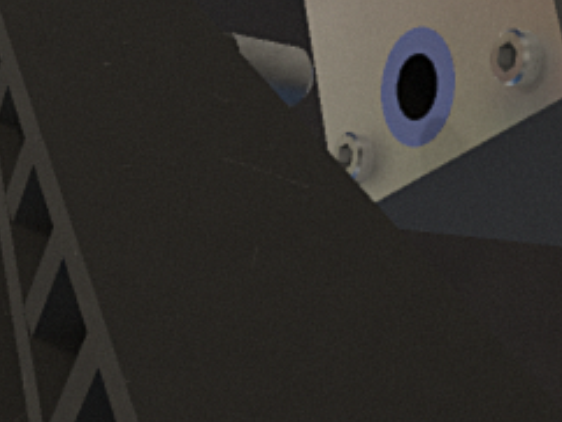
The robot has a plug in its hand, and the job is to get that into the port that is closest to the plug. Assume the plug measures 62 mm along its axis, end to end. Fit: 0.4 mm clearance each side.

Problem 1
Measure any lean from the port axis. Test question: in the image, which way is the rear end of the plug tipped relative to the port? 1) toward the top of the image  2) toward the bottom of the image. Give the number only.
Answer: 1

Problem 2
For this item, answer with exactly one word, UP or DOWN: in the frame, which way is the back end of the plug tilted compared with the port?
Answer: UP

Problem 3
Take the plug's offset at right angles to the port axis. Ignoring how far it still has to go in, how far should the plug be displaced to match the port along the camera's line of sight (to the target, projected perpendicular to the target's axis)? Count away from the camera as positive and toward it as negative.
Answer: -2 mm

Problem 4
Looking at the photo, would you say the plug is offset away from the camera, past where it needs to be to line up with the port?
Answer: Yes

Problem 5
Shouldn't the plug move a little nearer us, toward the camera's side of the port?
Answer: Yes

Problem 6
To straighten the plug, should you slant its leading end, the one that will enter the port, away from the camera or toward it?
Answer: toward

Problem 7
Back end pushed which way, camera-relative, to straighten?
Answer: Away from the camera.

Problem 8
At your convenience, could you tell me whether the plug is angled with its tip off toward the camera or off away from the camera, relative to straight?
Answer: Away
